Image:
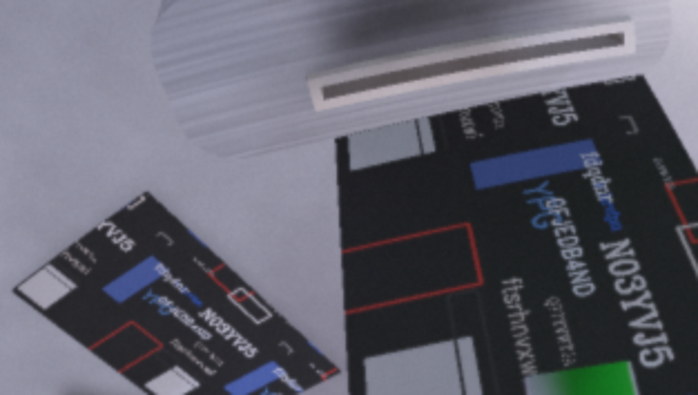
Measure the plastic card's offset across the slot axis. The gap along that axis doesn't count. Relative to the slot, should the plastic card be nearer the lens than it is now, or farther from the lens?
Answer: Nearer

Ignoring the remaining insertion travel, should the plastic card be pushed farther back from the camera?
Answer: No.

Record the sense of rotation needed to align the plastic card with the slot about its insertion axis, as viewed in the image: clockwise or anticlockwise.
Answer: clockwise

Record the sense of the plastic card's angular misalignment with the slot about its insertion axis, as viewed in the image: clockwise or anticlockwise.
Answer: anticlockwise

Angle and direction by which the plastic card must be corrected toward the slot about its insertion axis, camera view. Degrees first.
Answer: 2° clockwise
